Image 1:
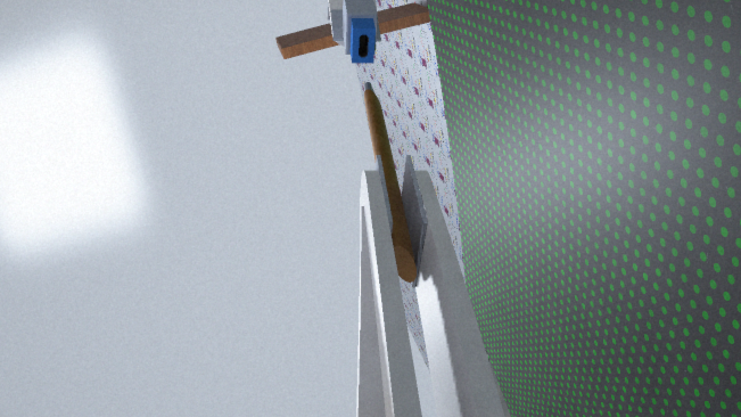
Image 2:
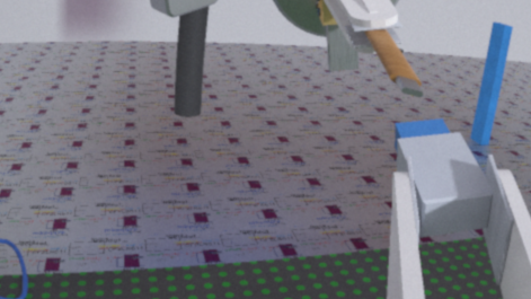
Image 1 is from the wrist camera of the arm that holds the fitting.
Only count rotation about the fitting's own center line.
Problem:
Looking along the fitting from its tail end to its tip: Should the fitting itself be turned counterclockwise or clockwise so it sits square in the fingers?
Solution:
clockwise
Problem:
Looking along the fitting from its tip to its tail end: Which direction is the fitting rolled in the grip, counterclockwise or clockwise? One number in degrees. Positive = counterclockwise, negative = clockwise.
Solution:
-22.2
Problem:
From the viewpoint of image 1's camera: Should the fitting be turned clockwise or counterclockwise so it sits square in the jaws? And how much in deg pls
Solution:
22.2° clockwise
